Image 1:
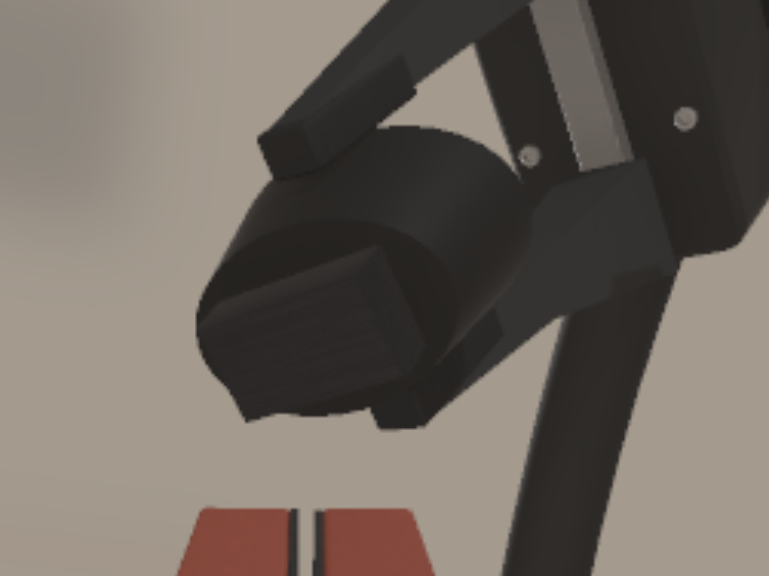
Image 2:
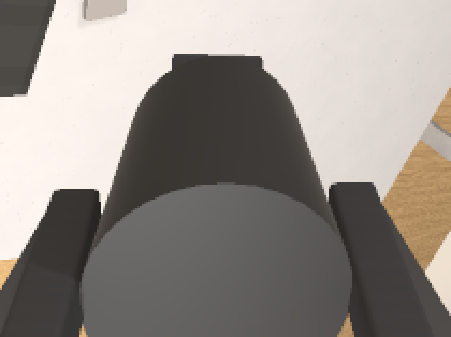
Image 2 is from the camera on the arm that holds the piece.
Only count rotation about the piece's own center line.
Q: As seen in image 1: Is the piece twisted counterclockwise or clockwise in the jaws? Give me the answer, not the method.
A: counterclockwise
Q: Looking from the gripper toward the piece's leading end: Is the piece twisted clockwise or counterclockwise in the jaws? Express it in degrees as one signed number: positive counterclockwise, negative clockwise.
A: -3
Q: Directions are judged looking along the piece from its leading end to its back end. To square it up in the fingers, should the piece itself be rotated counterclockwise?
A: no
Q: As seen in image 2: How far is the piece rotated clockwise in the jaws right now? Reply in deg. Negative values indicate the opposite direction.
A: 3
